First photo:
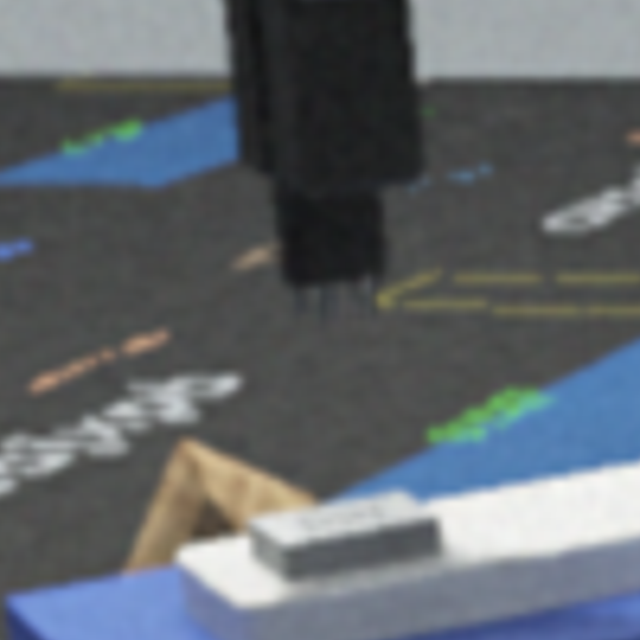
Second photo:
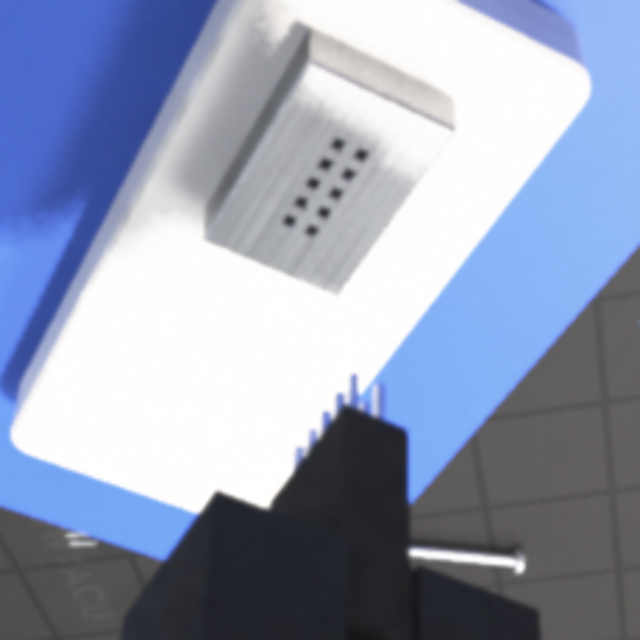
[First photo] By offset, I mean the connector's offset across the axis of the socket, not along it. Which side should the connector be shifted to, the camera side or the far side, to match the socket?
The camera side, 4.0 mm.
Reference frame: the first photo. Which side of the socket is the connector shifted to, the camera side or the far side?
The far side, 4.0 mm.
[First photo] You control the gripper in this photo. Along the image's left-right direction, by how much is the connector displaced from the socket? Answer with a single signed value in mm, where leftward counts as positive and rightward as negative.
-2.2 mm
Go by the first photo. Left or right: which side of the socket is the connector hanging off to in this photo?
right
